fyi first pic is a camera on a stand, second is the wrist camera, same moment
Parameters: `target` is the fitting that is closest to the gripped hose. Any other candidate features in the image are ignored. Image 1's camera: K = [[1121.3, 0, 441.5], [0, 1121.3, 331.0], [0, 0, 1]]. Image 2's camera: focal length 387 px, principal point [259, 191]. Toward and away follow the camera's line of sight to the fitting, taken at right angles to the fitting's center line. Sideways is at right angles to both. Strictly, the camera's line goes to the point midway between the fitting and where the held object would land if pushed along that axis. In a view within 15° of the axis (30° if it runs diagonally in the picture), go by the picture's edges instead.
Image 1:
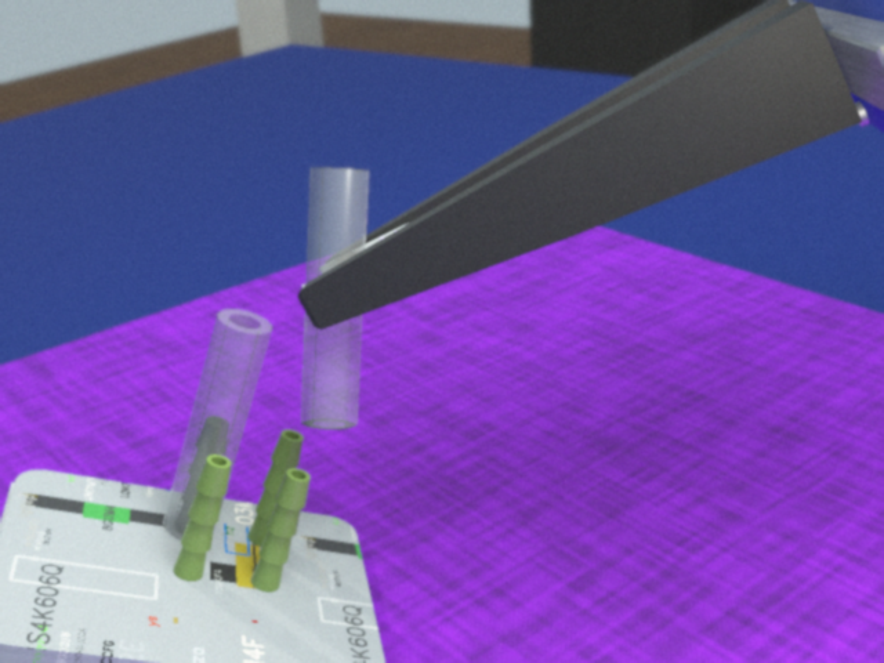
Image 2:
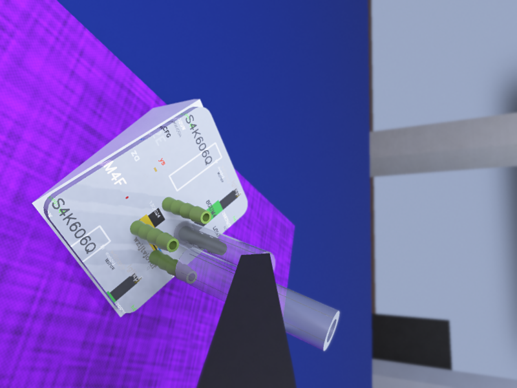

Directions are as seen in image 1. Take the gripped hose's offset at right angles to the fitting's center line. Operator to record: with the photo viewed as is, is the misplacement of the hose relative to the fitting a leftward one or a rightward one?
Rightward
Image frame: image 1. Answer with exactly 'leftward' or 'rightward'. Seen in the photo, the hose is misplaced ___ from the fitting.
rightward
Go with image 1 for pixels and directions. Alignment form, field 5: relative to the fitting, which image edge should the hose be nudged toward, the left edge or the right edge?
Left edge
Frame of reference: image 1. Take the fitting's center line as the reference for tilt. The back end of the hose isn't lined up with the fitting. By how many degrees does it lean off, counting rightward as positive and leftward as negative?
-15°
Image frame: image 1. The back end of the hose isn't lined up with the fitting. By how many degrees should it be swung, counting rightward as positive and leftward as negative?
+15°
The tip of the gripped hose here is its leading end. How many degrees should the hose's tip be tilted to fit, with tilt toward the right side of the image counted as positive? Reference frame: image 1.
-15°
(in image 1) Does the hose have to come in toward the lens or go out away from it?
in
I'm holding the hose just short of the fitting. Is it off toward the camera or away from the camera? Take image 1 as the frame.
It's off away from the camera.
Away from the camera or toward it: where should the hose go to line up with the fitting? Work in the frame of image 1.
Toward it
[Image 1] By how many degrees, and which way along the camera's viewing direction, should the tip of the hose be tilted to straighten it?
15° away from the camera
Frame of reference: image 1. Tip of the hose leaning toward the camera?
Yes
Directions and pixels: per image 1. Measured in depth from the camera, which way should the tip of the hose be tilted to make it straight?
Away from the camera
